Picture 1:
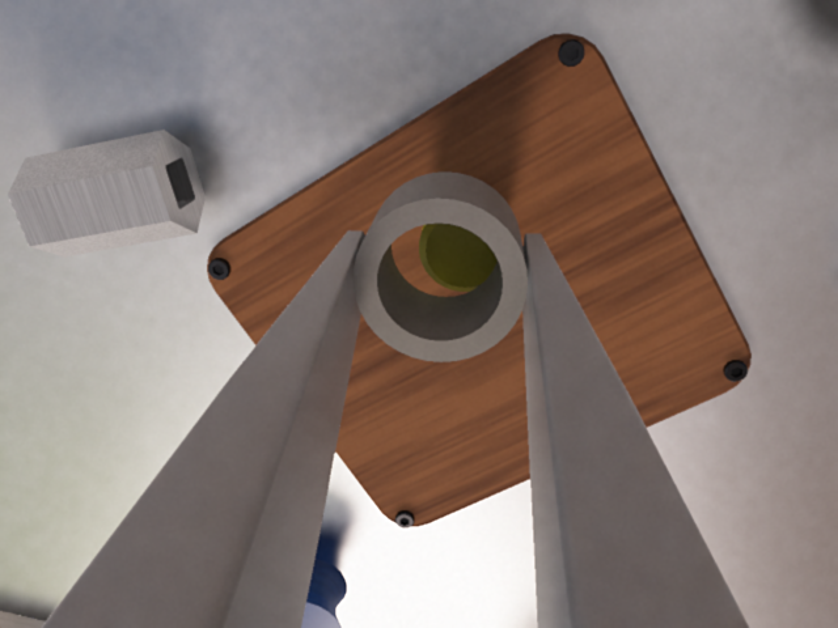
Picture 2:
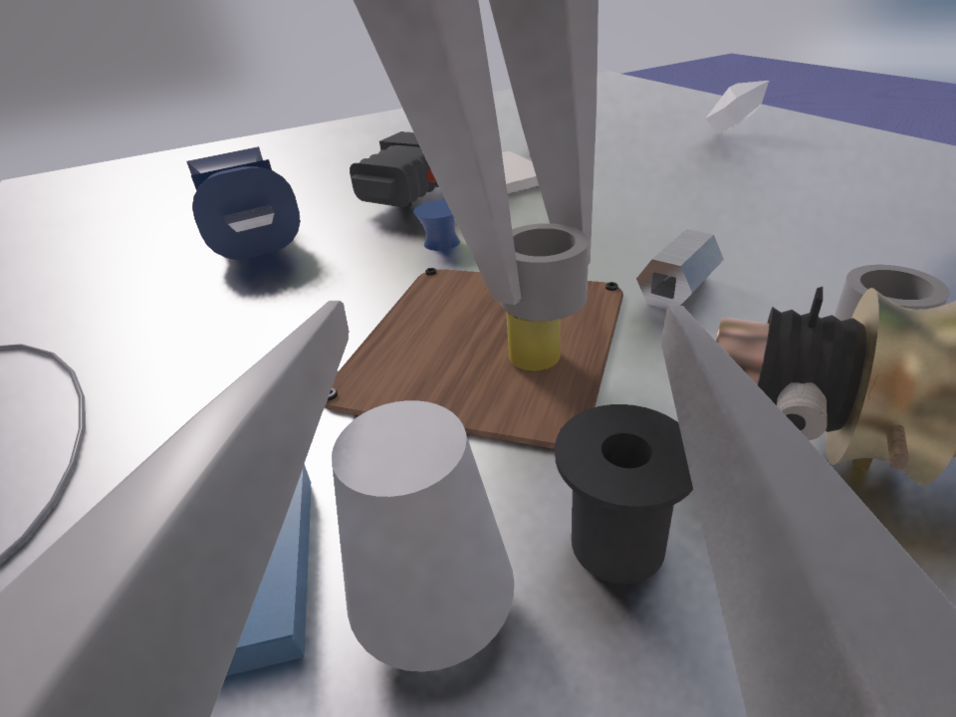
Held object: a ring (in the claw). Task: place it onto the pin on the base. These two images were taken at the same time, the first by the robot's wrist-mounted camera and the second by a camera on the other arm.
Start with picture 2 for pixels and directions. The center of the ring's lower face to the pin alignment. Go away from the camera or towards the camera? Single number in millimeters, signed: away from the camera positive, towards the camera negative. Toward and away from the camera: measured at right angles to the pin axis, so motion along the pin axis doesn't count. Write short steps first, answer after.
Picture 2: leading end at (543, 298), pin at (532, 302)
Picture 1: leading end at (445, 246), pin at (464, 251)
Let g be the gap along the axis, d the offset away from picture 2's camera, and s the offset to the right in picture 2
s ≈ 3.5 mm
In picture 2 it looks 1.3 mm out along the axis: 0.86 g + 0.5 d - 0.01 s = 1.3
In picture 1 it looks -3.9 mm across the axis (right is positive): -0.66 d - 0.75 s = -3.9
Solving: g = 0.4 mm, d = 1.9 mm
So: -1.9
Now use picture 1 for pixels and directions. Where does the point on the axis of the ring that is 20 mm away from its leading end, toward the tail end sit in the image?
(439, 281)
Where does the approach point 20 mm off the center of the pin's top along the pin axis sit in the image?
(462, 287)
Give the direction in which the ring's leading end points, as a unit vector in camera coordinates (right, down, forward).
[0.09, -0.38, 0.92]
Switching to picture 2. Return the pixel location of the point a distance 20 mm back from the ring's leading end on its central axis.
(542, 244)
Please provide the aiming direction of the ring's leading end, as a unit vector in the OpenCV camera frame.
[0.08, 0.81, 0.58]
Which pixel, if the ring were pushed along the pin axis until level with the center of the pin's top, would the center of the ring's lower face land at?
(543, 299)
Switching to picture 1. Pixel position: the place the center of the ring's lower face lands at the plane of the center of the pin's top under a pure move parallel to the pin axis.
(445, 245)
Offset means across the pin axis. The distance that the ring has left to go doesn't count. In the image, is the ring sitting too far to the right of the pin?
No
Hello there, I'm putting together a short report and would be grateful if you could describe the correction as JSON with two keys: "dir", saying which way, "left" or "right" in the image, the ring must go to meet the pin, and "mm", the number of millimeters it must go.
{"dir": "right", "mm": 3.9}
